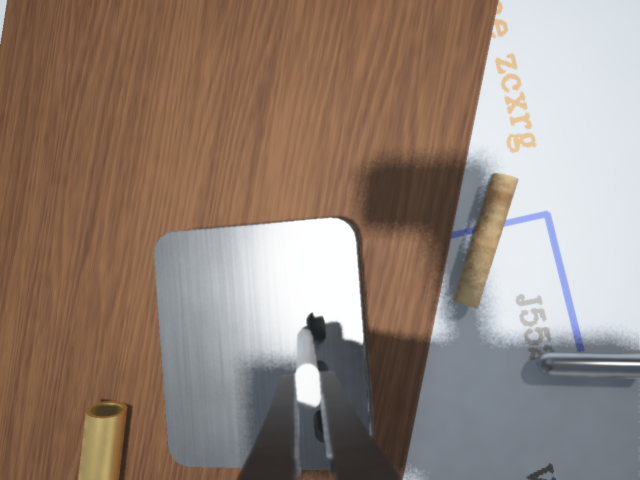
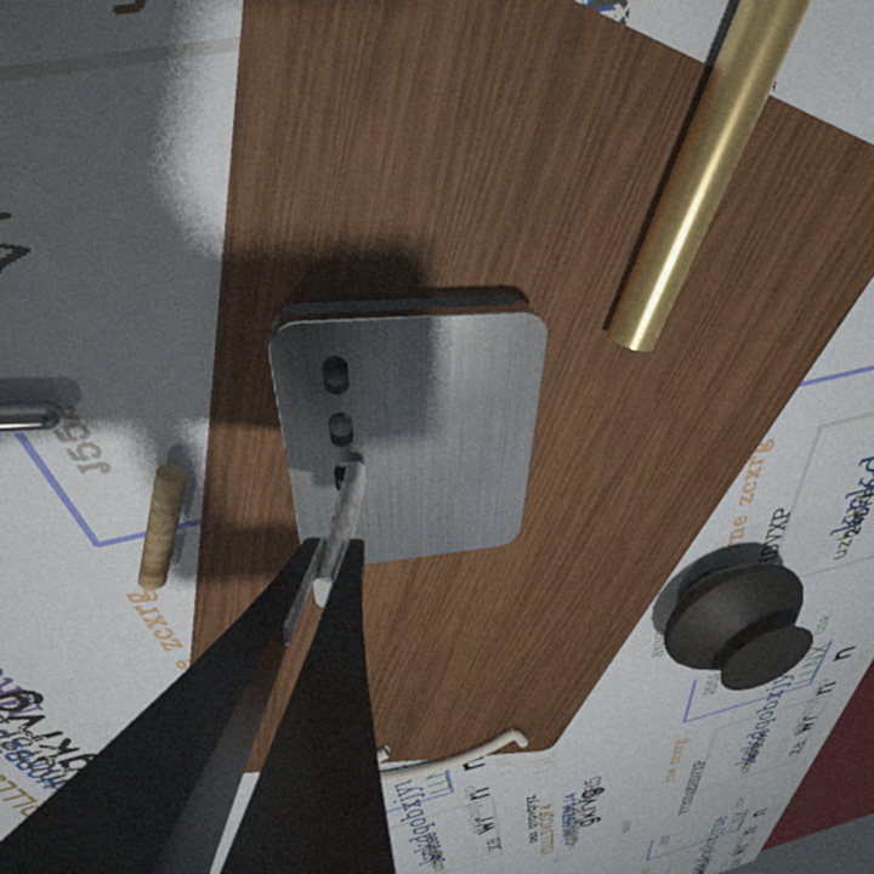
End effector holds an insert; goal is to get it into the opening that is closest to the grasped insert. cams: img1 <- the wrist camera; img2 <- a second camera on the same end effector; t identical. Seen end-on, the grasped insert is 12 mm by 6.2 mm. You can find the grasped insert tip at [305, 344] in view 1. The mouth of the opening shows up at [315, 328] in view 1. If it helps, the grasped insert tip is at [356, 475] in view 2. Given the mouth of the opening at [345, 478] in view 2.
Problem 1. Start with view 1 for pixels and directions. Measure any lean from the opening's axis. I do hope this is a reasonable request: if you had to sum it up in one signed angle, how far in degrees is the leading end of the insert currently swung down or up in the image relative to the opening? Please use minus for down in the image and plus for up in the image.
-2°
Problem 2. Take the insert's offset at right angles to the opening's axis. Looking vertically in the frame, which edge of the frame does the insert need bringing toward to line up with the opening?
The top edge
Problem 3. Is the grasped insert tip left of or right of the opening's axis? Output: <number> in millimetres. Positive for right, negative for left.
-3.3
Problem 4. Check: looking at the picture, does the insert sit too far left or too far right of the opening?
Too far left
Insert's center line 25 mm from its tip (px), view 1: [306, 361]
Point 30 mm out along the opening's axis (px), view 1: [299, 348]
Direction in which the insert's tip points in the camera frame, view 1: [-0.05, 0.03, 1.00]
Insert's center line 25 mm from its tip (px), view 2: [343, 525]
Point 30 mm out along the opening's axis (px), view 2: [350, 535]
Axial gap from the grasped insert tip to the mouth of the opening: 5.7 mm
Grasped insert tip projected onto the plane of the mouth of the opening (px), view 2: [355, 465]
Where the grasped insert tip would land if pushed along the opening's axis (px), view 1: [307, 340]
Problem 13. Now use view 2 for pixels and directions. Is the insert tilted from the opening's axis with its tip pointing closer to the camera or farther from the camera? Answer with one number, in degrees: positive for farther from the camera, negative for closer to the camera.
-1
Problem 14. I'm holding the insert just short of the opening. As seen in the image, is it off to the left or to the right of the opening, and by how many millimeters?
To the right, 3.8 mm
